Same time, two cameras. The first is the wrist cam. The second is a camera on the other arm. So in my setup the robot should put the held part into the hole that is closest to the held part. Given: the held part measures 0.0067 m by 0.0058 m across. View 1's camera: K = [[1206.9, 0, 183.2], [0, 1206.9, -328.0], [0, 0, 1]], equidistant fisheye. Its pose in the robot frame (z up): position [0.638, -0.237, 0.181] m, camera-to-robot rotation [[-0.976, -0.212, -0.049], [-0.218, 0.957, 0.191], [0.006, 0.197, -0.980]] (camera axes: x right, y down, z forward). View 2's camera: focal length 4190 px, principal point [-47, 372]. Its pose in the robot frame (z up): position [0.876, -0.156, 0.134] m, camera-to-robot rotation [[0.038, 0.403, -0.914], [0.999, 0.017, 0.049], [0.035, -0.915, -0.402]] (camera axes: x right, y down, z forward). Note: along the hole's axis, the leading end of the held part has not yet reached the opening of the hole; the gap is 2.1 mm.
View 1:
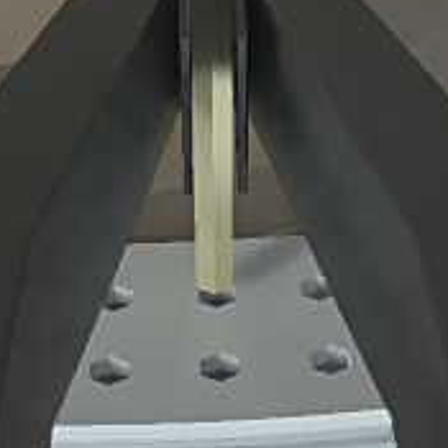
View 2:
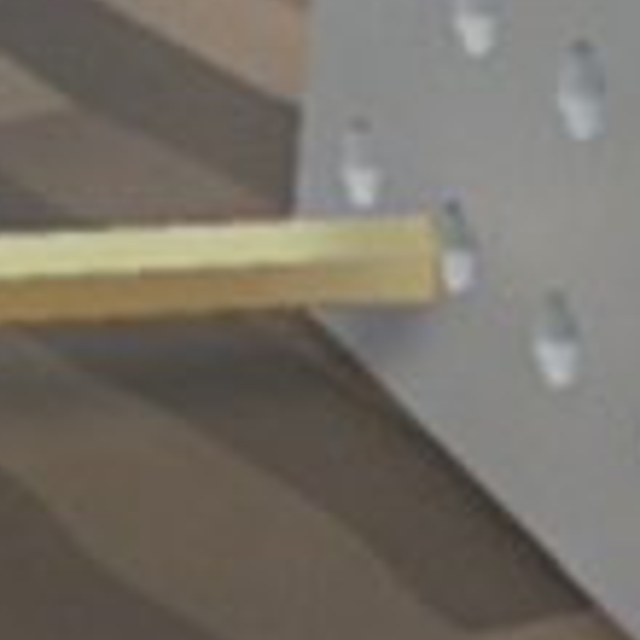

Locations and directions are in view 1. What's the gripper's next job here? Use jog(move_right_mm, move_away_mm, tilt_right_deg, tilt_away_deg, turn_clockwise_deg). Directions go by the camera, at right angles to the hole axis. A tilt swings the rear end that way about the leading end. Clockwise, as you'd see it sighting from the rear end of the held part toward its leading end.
jog(0.2, -0.6, -2, 1, -1)
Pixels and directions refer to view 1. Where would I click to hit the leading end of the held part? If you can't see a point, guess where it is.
[214, 282]
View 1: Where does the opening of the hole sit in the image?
[216, 294]
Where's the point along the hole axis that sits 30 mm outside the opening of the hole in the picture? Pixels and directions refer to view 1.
[208, 149]
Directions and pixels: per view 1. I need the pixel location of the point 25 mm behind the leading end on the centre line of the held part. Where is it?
[212, 164]
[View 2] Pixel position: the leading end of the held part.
[426, 259]
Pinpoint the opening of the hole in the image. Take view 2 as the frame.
[454, 247]
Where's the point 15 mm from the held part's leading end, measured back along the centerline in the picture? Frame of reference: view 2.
[227, 269]
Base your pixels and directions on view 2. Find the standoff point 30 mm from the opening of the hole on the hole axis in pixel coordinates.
[54, 283]
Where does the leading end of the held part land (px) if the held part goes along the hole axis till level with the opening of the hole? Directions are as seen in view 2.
[454, 256]
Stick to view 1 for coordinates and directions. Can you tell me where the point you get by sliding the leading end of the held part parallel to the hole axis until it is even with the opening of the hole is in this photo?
[214, 292]
